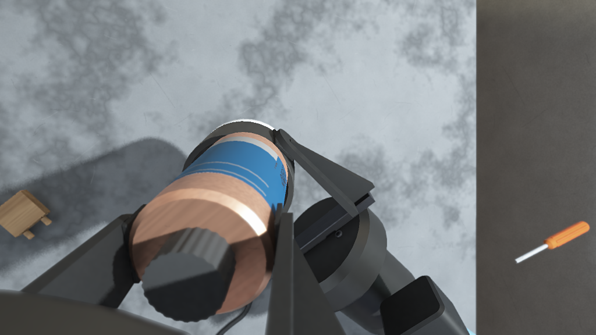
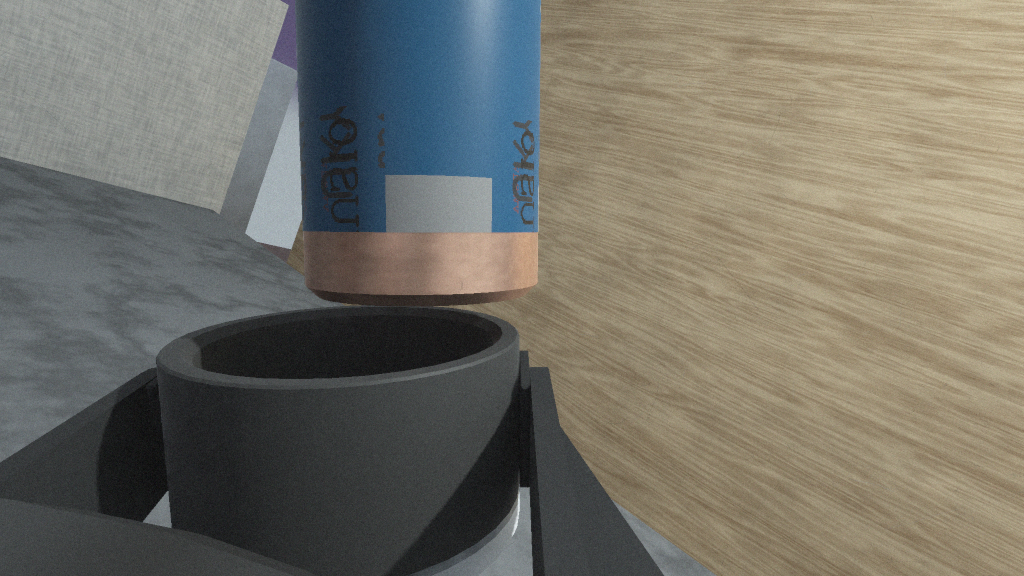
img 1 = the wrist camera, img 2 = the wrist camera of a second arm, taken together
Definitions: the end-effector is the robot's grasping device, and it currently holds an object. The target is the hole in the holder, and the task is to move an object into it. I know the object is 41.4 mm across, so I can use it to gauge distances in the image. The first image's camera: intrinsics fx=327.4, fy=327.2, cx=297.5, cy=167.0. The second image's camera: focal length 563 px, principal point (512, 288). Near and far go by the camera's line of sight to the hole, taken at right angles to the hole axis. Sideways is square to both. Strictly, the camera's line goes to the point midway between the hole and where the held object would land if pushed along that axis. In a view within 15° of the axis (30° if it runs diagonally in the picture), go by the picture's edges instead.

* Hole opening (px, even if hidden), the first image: (237, 188)
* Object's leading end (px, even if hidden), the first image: (246, 172)
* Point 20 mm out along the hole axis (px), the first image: (229, 205)
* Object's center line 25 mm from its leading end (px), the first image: (235, 191)
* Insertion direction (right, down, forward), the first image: [0.01, -0.34, 0.94]
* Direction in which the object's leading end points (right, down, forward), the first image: [0.03, -0.31, 0.95]
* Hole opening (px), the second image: (352, 333)
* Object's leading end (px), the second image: (424, 292)
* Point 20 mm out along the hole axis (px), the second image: (347, 220)
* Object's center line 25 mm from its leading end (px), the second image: (423, 153)
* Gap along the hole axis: 6.7 mm
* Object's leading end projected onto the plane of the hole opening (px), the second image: (425, 328)
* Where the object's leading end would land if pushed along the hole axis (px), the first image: (248, 167)
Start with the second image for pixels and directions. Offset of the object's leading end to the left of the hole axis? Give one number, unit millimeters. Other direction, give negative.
-13.0
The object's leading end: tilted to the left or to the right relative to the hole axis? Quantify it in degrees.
1° left
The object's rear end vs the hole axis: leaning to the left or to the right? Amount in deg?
1° right
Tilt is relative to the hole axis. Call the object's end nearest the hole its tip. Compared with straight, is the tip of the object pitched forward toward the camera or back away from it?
The tip is pitched forward toward the camera.
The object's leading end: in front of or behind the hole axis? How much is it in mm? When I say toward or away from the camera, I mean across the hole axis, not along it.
1.6 mm behind
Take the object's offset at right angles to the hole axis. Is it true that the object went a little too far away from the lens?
Yes
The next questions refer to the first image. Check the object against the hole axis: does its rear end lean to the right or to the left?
Left
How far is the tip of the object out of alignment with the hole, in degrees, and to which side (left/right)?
2 degrees, right
